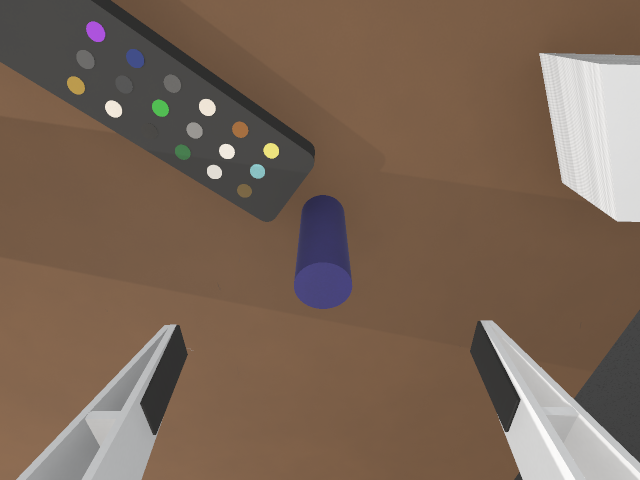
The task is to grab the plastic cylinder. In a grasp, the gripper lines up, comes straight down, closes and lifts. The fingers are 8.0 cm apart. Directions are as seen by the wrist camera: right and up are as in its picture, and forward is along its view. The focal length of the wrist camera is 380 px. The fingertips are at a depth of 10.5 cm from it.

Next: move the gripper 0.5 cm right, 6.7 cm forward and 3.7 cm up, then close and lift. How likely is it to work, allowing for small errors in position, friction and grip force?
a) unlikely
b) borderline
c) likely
b

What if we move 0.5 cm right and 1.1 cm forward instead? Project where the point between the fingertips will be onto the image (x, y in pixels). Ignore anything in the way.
(343, 329)

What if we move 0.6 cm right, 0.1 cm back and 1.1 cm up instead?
(349, 300)

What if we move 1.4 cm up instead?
(327, 286)

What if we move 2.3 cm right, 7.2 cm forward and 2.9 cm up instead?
(374, 234)

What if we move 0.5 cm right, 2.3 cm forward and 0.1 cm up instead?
(340, 317)

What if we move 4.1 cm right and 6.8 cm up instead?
(474, 90)

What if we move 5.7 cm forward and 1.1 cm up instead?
(325, 277)

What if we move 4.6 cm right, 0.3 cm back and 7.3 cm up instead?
(500, 69)
